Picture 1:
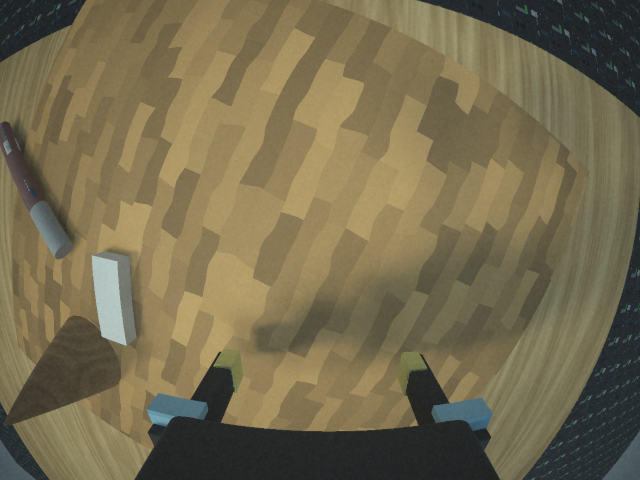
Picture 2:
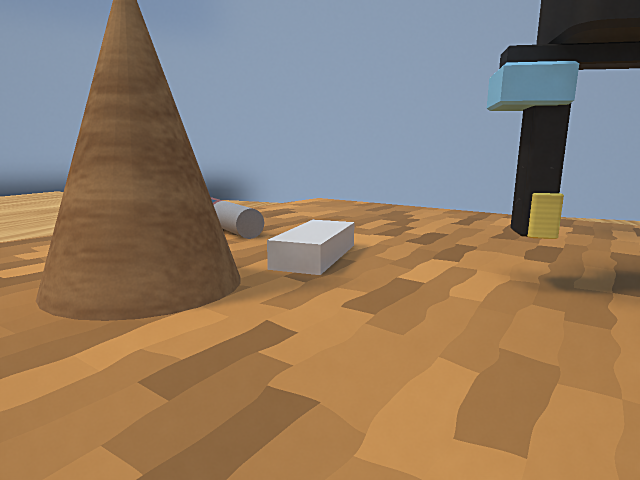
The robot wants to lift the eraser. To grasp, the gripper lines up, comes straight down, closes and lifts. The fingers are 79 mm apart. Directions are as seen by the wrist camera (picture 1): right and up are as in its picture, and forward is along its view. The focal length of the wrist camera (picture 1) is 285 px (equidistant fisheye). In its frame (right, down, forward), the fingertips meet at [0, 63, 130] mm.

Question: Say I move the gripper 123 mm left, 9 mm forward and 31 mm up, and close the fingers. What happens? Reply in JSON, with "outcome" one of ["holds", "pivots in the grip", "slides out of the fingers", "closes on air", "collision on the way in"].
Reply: {"outcome": "holds"}

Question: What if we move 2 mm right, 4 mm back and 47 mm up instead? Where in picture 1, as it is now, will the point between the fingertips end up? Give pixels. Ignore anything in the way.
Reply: [324, 275]

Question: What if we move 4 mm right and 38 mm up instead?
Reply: [329, 293]

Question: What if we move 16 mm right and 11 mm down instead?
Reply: [351, 385]
